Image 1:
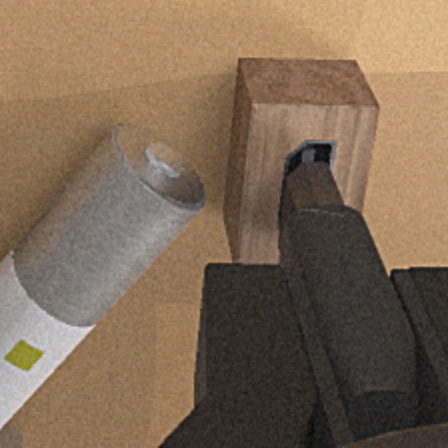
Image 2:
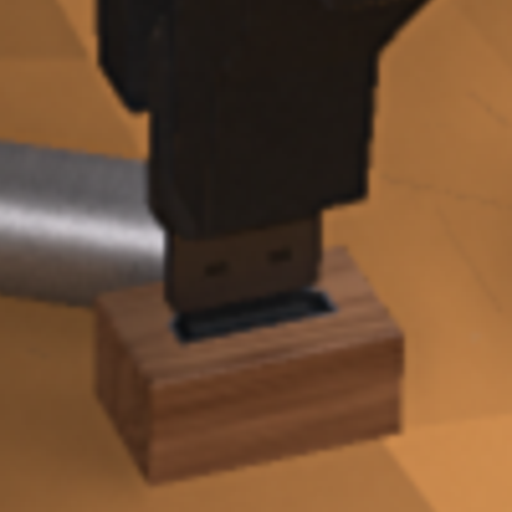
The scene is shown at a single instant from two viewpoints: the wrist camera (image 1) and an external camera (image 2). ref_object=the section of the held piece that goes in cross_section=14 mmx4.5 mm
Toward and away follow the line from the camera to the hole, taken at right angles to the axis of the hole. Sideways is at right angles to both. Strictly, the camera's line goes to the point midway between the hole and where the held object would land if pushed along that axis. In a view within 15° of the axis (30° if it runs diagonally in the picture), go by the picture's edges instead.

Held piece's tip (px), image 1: (300,210)
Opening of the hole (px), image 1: (305,193)
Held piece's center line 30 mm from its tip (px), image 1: (370,415)
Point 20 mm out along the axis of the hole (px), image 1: (345,312)
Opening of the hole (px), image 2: (249,311)
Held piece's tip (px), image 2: (238,287)
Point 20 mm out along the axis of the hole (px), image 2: (253,125)
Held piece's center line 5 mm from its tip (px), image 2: (239,241)
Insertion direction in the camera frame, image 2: [-0.01, 0.87, 0.49]
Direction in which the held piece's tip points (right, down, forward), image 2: [0.00, 0.87, 0.50]
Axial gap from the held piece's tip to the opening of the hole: 2.2 mm
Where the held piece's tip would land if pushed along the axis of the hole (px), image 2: (237,307)
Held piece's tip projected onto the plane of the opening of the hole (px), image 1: (296,199)

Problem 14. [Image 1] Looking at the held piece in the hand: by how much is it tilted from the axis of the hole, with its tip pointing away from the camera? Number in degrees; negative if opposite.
-1

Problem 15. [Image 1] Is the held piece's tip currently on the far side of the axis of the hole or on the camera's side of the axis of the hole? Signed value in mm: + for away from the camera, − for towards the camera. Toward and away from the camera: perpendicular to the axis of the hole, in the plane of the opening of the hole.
0.4
